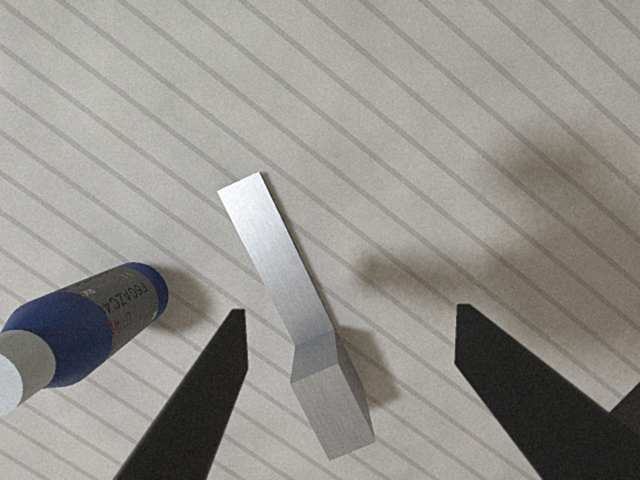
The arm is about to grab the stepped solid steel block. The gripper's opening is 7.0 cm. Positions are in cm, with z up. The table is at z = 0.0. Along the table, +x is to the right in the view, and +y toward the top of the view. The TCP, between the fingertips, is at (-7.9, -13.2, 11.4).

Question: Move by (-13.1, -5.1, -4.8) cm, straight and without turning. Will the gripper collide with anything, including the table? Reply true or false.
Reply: true

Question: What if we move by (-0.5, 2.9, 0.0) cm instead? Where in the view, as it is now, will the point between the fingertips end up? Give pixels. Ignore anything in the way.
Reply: (336, 252)

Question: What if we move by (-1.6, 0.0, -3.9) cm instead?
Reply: (306, 299)

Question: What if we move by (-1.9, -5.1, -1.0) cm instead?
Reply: (297, 448)

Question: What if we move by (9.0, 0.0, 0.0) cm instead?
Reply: (616, 336)
